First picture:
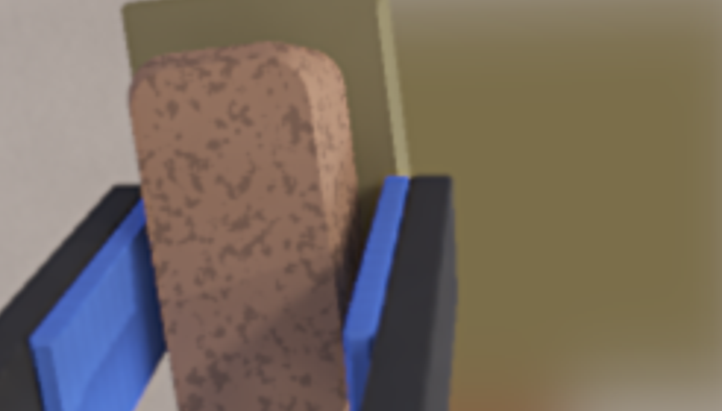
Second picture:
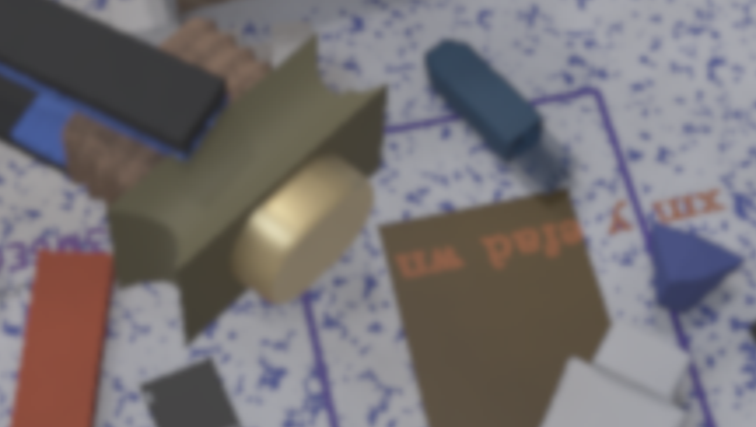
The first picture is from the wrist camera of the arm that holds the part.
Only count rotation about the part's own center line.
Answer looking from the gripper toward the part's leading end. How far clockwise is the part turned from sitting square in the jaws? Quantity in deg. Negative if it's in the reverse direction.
-5

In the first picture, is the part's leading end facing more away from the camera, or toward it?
Away
